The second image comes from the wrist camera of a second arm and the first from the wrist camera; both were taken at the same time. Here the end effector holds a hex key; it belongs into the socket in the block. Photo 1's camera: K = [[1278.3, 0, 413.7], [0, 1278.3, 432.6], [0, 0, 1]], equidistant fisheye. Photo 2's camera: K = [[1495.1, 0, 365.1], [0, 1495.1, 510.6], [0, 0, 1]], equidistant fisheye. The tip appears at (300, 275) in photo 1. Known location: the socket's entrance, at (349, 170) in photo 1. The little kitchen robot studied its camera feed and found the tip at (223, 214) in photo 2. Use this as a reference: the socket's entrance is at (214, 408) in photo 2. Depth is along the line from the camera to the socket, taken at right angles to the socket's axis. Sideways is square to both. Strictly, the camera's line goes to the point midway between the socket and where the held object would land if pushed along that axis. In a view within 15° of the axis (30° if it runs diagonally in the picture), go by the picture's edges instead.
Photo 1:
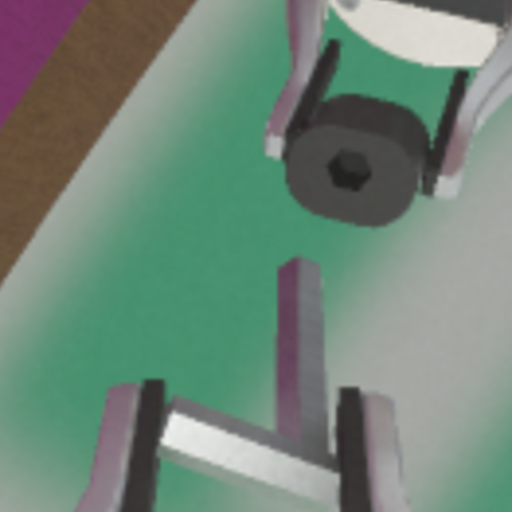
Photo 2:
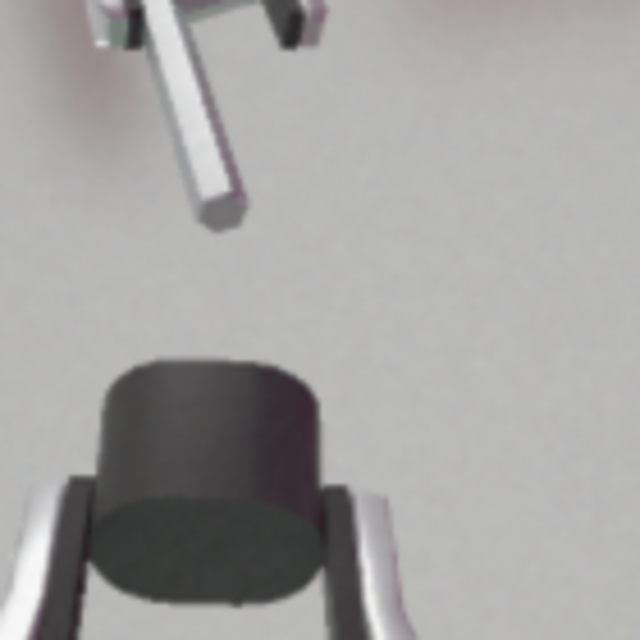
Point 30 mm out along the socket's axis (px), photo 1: (306, 248)
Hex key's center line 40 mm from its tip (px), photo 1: (303, 460)
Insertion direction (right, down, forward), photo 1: [0.14, -0.51, 0.85]
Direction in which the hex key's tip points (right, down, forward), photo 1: [-0.08, -0.57, 0.82]
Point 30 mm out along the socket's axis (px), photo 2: (223, 198)
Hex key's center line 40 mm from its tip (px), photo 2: (162, 20)
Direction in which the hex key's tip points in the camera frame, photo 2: [0.26, 0.76, -0.59]
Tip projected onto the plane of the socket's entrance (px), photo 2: (213, 432)
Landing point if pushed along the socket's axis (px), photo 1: (345, 190)
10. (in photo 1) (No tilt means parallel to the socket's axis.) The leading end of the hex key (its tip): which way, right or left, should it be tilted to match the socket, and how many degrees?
Right, 12.8°
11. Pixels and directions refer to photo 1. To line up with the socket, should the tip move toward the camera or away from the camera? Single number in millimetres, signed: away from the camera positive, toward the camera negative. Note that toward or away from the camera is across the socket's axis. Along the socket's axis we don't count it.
-3.2
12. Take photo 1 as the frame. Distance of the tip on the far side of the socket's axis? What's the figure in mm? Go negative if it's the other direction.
3.2
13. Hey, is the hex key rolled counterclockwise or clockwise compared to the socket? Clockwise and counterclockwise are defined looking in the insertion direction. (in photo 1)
Clockwise
